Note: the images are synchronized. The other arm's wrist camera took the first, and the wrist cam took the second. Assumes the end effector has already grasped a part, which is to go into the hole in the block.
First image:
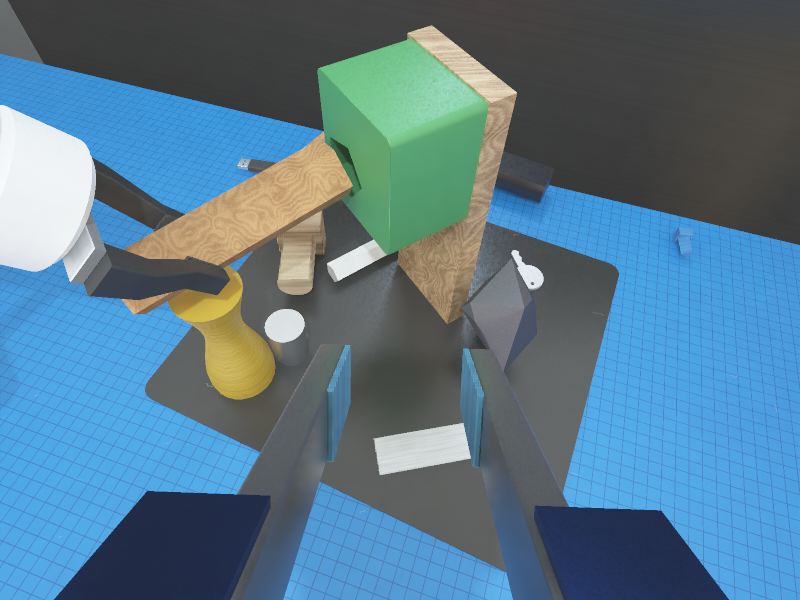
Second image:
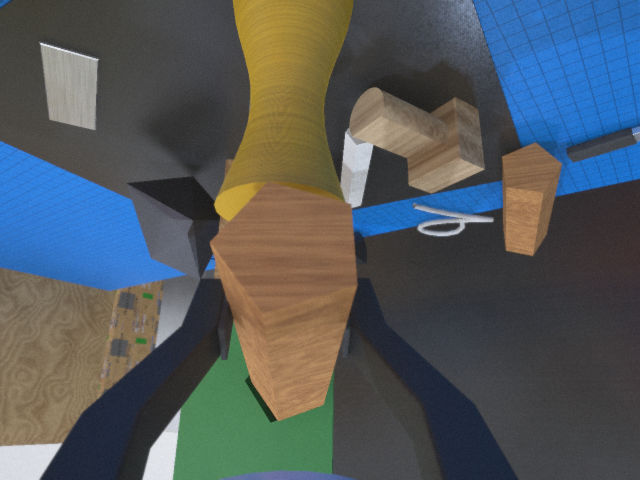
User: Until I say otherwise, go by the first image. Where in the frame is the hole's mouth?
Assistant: [344, 168]
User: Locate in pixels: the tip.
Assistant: [337, 167]
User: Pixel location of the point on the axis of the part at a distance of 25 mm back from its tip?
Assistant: [302, 187]
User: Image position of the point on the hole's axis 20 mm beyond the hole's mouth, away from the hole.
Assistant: [316, 179]
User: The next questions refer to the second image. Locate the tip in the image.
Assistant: [291, 381]
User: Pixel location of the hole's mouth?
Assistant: [285, 381]
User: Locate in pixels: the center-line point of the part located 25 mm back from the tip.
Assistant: [291, 368]
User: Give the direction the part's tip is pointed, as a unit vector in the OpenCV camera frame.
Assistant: [-0.05, 0.51, 0.86]
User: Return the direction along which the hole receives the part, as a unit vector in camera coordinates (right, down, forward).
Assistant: [-0.06, 0.35, 0.94]
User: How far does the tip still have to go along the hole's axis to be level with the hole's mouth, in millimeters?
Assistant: 3.7 mm
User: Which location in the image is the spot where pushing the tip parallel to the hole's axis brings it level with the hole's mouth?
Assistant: [291, 381]
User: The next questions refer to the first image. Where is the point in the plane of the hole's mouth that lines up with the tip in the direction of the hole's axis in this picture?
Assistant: [342, 165]
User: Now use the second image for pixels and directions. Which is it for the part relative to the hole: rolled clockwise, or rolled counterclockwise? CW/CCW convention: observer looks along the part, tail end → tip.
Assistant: counterclockwise
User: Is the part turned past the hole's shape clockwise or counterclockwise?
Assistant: counterclockwise
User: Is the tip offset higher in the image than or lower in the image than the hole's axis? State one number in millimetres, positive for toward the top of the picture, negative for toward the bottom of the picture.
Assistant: 0.0
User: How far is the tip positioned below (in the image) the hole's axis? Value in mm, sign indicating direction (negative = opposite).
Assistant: 0.0
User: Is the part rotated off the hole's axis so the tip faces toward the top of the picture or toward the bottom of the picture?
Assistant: down
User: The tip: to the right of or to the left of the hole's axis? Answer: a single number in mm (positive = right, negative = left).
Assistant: 3.2
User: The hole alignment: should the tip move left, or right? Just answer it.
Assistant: left
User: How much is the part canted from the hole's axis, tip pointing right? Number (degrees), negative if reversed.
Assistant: 0.1
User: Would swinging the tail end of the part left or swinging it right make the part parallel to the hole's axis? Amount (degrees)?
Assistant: 0.1° right
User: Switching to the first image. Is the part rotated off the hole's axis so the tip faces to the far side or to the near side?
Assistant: near side
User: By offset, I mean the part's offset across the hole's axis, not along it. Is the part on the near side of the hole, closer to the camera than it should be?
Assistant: No
